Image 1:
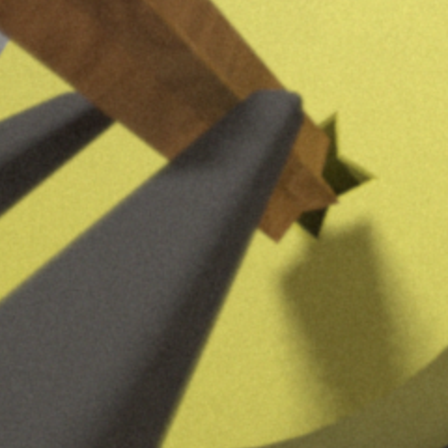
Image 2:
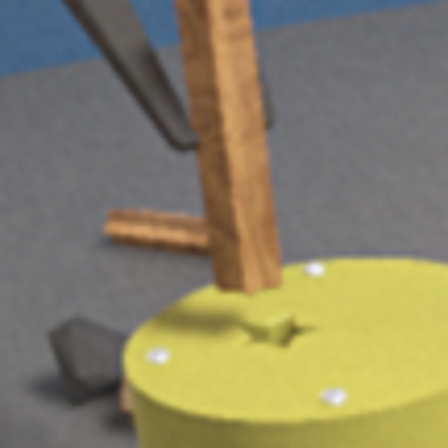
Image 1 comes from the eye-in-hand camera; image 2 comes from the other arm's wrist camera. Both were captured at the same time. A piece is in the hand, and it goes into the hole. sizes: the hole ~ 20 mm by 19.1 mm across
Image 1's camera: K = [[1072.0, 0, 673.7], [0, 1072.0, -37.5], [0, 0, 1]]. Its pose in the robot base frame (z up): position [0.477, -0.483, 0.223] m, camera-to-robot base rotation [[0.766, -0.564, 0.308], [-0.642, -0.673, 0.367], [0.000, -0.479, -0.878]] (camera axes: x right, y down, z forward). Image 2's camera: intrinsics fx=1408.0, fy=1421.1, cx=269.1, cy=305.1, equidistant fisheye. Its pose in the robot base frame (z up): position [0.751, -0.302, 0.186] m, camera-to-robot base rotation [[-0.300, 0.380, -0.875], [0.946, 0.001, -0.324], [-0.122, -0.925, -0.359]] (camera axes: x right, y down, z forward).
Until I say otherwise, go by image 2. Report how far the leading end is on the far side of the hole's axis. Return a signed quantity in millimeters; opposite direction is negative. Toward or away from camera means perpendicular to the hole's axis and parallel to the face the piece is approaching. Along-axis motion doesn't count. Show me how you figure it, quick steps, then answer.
Image 2: leading end at (250, 288), hole at (274, 331)
Image 1: leading end at (290, 187), hole at (303, 178)
Let g be the gap along the axis, d the offset away from image 2's camera, and s the offset to the right in image 2
s ≈ -4.0 mm
In image 2 it looks 10.7 mm out along the axis: 0.93 g + 0.38 d = 10.7
In image 1 it looks 2.2 mm across the axis (down is positive): 0.98 d + 0.21 s = 2.2
Solving: g = 10.2 mm, d = 3.1 mm
Final answer: 3.1

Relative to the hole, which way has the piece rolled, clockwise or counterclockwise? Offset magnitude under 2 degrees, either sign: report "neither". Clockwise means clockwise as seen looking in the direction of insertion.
Clockwise
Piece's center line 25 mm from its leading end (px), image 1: (226, 128)
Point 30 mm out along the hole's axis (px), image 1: (233, 108)
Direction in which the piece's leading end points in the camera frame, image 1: [0.00, 0.48, 0.88]
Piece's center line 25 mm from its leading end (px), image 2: (236, 184)
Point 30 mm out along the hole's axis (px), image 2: (258, 208)
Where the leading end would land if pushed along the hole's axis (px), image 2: (256, 329)
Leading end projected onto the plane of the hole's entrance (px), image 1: (311, 207)
